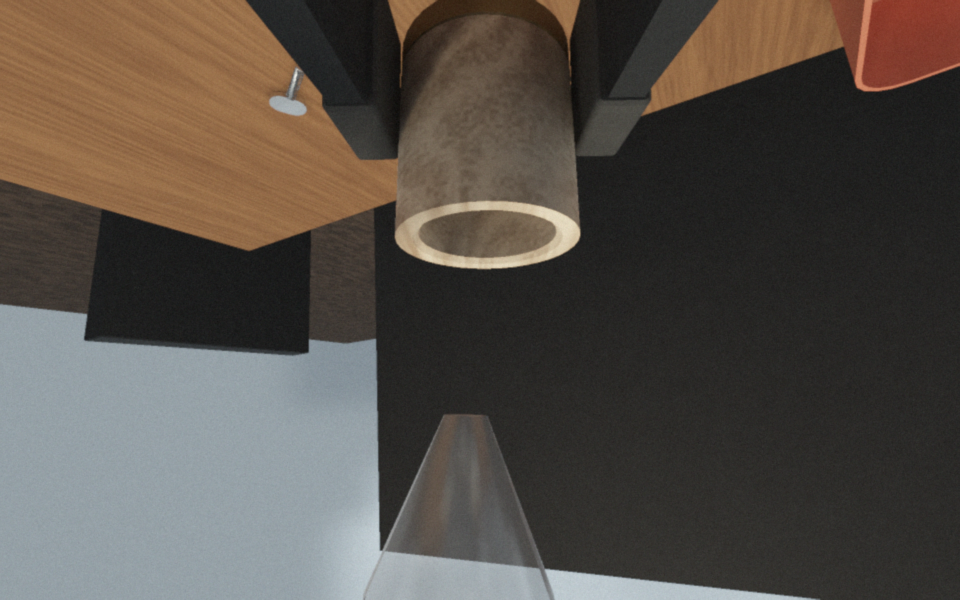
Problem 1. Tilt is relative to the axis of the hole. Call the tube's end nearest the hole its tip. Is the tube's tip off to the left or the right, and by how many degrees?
The right, 2°

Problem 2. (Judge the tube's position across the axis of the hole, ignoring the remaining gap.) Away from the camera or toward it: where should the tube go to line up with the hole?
Away from it

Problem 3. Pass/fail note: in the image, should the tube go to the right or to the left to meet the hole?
To the right

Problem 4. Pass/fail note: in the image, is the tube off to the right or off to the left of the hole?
Off to the left

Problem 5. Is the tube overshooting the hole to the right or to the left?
left
